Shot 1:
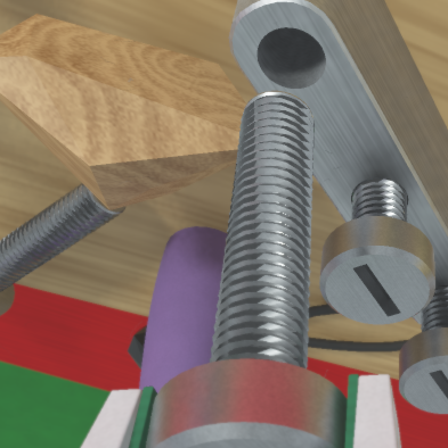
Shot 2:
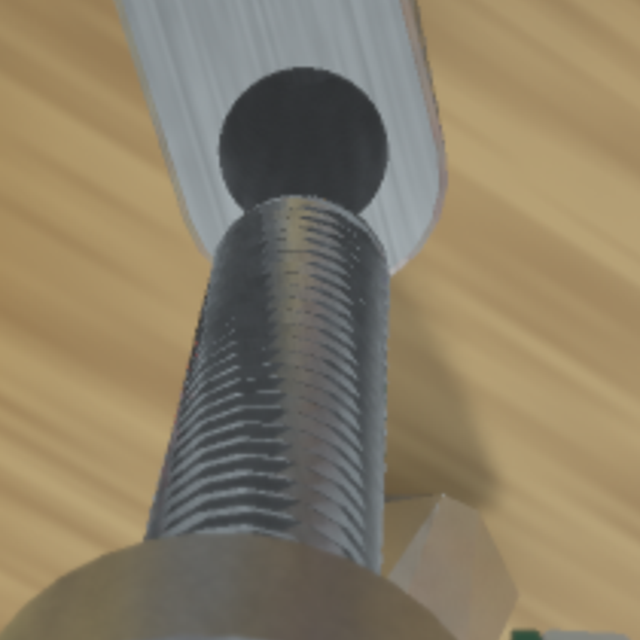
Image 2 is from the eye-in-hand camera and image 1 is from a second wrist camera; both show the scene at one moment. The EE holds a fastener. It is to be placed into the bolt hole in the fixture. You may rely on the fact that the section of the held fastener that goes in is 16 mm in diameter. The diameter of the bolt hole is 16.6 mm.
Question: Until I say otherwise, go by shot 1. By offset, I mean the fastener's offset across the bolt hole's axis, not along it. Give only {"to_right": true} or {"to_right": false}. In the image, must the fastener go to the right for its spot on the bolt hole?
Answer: {"to_right": true}
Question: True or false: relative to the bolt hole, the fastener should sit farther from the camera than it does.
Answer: True
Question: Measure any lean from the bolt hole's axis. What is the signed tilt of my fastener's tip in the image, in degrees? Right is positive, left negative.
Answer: -3°
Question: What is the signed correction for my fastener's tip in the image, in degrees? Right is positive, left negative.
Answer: 3°
